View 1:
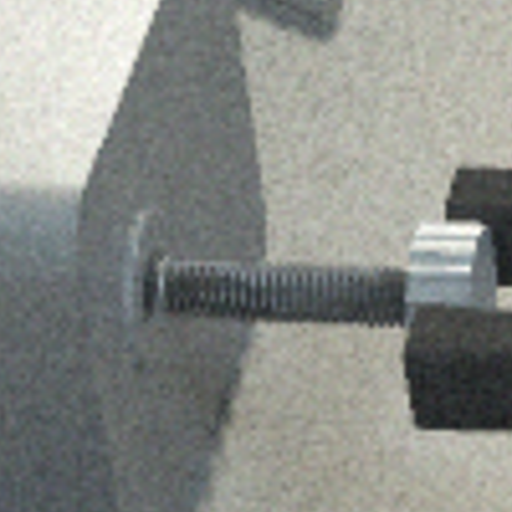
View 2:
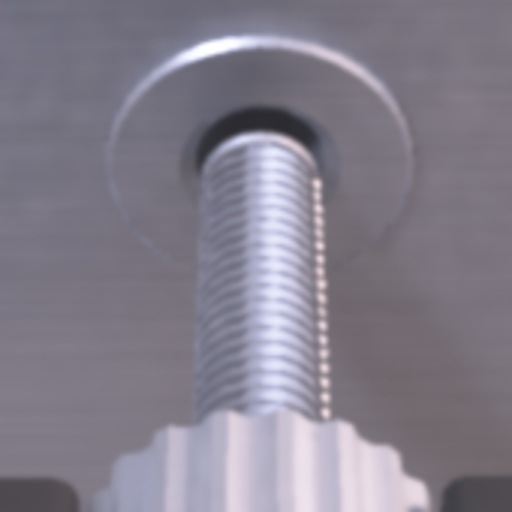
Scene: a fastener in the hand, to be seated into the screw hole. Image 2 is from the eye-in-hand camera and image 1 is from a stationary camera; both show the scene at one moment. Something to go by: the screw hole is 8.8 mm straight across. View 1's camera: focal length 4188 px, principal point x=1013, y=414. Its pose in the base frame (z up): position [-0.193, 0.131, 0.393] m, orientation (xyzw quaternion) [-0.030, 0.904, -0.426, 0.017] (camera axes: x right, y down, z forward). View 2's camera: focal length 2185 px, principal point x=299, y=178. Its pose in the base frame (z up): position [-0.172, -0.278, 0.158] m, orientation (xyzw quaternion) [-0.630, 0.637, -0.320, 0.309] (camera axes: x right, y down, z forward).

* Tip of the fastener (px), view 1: x=165, y=288
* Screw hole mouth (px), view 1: x=154, y=289
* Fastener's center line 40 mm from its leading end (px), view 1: x=480, y=300
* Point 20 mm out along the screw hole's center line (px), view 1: x=311, y=295
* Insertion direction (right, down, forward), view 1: [-1.00, -0.04, 0.06]
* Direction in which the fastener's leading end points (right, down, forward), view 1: [-1.00, -0.04, 0.06]
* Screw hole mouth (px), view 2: x=260, y=169
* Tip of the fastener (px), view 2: x=260, y=177
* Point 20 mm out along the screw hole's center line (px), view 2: x=260, y=369
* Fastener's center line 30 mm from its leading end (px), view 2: x=260, y=503
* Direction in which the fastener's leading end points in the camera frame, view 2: [-0.02, -0.60, 0.80]
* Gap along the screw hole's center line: 1 mm
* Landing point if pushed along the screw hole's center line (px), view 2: x=260, y=165
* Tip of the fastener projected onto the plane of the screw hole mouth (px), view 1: x=154, y=288
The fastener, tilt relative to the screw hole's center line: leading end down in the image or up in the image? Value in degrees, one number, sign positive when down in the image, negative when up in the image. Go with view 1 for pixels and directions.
0.0
